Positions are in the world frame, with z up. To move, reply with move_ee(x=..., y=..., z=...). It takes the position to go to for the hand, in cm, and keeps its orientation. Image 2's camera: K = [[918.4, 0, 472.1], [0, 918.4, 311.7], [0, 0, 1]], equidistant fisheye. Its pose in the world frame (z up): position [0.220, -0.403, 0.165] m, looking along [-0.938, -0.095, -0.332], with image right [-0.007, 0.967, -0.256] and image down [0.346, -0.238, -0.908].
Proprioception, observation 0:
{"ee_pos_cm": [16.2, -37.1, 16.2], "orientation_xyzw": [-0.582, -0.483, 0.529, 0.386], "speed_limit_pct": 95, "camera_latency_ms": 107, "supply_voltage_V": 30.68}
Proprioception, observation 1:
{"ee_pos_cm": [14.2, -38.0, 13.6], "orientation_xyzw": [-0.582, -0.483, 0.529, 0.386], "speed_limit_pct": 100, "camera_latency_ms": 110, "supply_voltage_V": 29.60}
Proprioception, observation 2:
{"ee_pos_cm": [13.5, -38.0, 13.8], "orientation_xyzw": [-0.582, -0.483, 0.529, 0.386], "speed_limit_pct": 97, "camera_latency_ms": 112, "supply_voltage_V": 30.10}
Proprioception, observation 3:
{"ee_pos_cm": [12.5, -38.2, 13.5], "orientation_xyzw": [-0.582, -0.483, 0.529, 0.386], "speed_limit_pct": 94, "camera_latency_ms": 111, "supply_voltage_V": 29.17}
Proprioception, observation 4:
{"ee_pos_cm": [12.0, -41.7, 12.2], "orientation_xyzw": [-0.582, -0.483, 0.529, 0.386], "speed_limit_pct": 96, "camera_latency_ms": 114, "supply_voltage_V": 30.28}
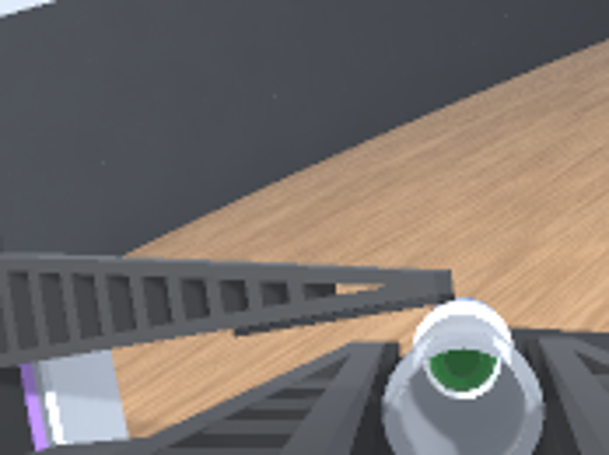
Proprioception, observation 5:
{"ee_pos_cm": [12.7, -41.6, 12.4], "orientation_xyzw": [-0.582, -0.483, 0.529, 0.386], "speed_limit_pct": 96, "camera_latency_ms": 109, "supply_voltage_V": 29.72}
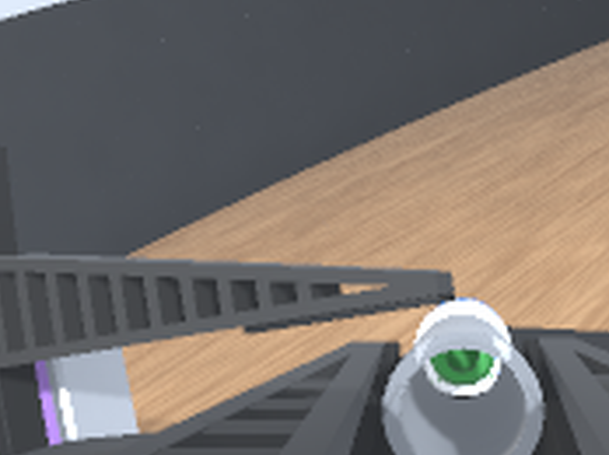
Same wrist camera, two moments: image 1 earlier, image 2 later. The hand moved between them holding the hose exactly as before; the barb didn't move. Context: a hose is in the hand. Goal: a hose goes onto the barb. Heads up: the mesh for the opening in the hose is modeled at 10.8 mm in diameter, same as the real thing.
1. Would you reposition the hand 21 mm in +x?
move_ee(x=14.8, y=-41.6, z=12.4)
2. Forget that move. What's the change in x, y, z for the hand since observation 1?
[-1.5, -3.6, -1.2]
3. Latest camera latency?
109 ms
